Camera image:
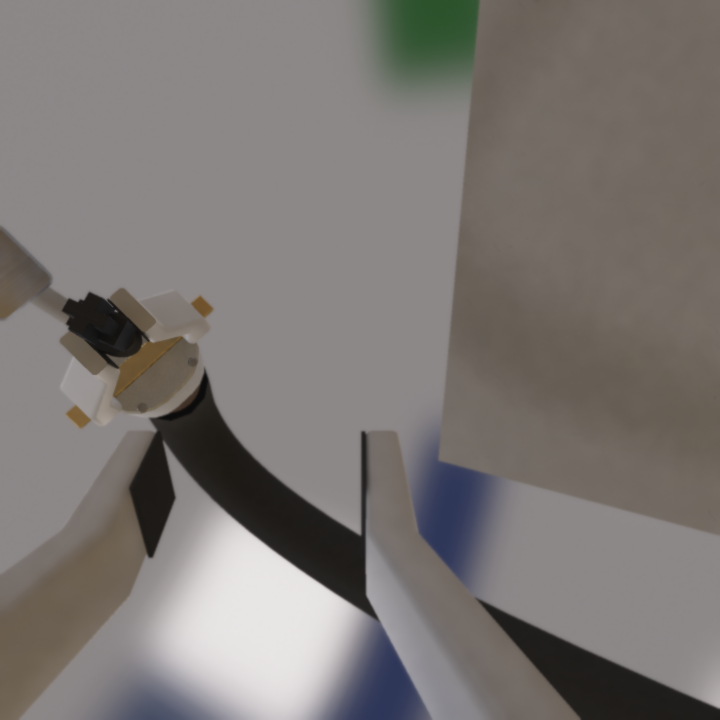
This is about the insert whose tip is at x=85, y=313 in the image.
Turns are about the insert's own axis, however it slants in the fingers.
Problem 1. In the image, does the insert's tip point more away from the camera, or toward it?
Toward
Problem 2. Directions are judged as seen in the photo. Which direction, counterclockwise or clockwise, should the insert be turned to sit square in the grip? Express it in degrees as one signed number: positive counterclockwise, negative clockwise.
-20
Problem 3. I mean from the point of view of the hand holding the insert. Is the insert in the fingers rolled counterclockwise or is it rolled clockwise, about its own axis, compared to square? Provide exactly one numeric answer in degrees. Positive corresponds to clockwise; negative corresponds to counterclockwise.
20
